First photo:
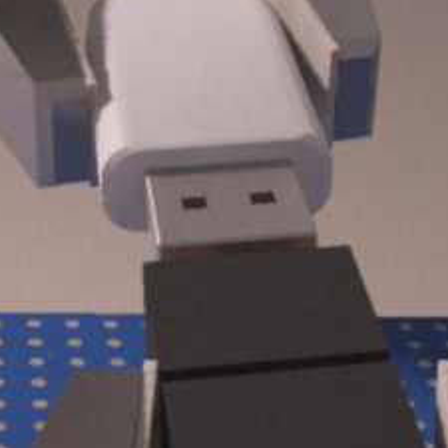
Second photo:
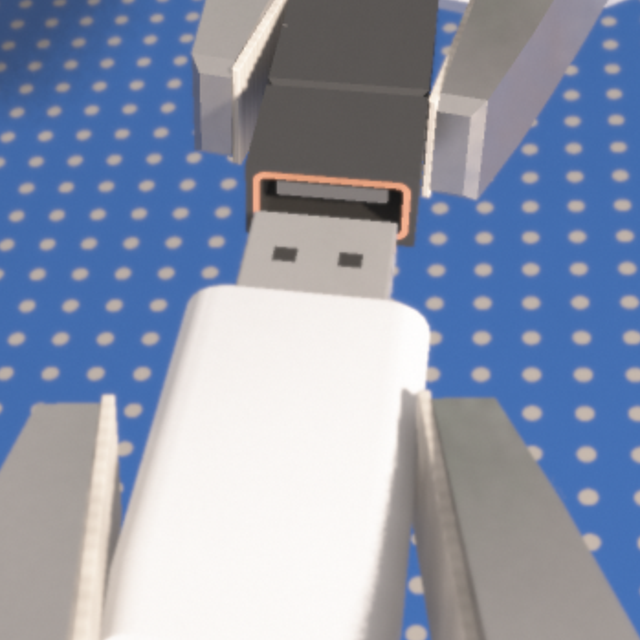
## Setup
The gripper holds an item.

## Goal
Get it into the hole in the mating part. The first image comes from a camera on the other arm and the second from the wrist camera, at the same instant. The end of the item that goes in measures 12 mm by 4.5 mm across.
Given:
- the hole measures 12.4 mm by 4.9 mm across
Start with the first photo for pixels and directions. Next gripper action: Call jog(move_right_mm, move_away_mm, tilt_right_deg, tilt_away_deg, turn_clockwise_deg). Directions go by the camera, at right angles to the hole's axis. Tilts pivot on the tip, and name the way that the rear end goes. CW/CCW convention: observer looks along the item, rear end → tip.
jog(0.0, 0.0, 0, 0, 0)

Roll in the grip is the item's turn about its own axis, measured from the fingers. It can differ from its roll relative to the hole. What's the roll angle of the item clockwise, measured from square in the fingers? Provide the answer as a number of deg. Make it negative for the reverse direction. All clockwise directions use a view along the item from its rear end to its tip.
0

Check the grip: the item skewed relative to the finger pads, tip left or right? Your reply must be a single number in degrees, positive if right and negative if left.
-10

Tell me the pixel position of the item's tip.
(238, 264)

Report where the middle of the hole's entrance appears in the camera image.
(247, 296)

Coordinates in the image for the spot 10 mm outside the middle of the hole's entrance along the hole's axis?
(228, 225)

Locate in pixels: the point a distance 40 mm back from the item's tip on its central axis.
(183, 44)

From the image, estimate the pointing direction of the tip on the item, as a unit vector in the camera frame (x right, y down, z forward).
[0.15, 0.46, -0.88]

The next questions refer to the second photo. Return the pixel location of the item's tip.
(325, 236)

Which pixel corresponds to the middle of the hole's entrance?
(330, 206)

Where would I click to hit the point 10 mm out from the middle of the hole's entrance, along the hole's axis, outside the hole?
(317, 278)

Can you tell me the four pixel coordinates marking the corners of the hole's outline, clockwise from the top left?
(259, 177), (404, 189), (400, 234), (259, 222)

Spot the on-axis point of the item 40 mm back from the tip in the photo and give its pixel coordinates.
(252, 619)

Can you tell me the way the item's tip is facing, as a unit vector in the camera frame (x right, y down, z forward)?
[0.15, -0.61, 0.78]

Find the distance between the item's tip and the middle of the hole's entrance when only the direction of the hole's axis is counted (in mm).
4.3 mm

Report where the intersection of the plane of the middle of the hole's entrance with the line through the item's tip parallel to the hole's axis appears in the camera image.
(330, 206)

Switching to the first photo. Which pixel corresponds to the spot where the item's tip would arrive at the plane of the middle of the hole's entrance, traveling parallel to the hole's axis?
(247, 296)
